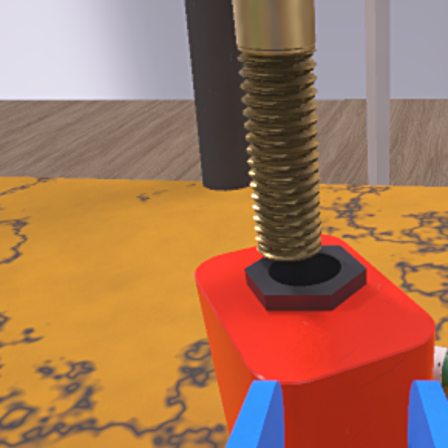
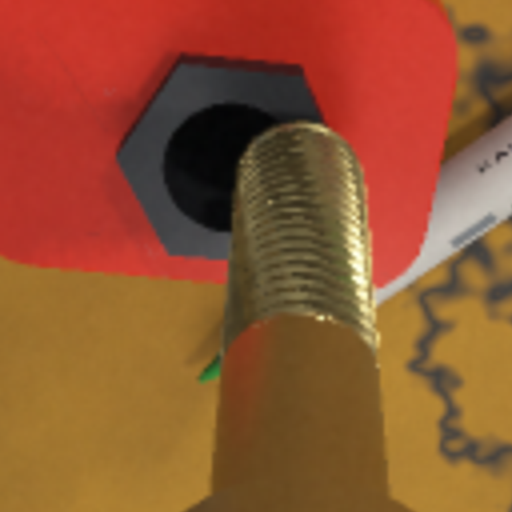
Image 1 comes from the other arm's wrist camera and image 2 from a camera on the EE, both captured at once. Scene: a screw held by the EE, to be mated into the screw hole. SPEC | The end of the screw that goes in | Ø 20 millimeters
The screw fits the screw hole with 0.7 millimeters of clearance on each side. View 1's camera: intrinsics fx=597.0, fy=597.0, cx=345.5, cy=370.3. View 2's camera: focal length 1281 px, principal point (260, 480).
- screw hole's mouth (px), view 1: (304, 268)
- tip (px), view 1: (289, 248)
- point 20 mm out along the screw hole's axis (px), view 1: (298, 202)
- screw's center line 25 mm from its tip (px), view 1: (284, 165)
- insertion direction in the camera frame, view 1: [0.04, 0.80, 0.60]
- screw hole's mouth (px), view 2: (231, 170)
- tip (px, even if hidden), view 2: (300, 179)
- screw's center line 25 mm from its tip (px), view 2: (299, 260)
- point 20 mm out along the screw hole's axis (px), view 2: (229, 227)
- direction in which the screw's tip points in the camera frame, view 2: [0.03, -0.63, 0.78]
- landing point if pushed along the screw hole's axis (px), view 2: (299, 173)
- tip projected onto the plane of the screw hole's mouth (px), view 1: (290, 254)

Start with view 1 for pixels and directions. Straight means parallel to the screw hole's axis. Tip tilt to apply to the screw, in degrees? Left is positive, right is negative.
-2°

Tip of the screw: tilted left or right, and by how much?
Left by 2°

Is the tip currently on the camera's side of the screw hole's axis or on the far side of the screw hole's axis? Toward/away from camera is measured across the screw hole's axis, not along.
far side

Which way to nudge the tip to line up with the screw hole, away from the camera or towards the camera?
towards

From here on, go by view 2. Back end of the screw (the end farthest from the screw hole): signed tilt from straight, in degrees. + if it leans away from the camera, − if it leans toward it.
2°
